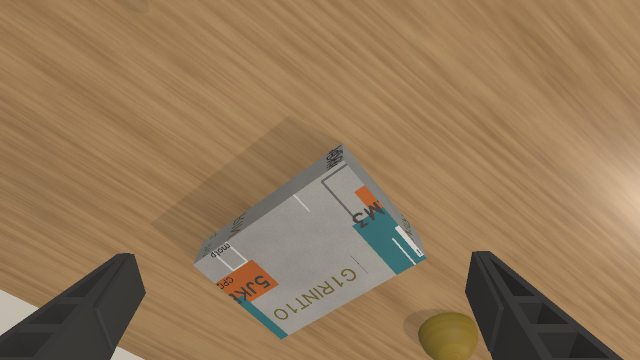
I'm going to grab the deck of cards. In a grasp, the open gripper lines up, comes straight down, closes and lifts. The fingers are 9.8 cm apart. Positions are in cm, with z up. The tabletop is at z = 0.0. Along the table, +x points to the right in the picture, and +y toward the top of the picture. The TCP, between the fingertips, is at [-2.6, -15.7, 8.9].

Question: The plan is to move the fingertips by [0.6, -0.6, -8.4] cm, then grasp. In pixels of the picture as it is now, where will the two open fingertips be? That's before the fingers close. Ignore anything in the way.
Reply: [225, 167] and [427, 164]

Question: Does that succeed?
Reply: No
